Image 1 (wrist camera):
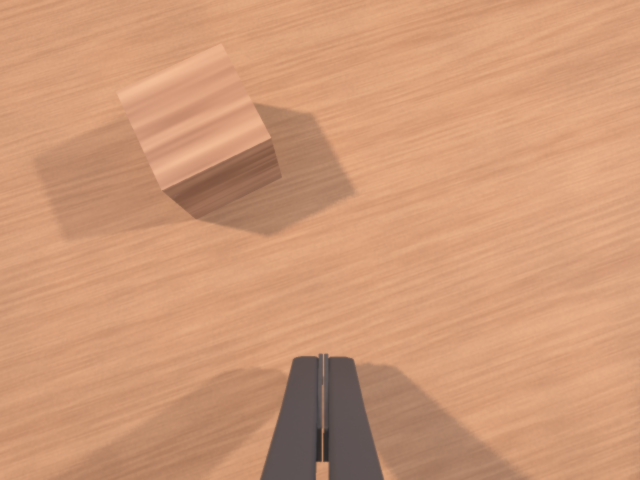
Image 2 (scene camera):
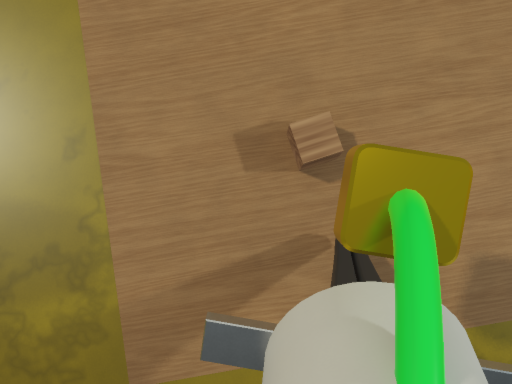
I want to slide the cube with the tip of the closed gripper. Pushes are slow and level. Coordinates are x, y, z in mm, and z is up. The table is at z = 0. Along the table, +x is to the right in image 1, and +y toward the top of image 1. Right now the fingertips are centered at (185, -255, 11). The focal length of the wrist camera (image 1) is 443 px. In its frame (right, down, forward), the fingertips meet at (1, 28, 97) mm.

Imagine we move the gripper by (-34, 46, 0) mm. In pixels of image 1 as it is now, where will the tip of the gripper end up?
(180, 167)

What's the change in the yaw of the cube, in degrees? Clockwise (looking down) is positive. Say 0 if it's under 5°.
36

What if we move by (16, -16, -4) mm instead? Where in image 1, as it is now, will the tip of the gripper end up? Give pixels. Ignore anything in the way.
(395, 442)

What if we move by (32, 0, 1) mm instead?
(474, 369)
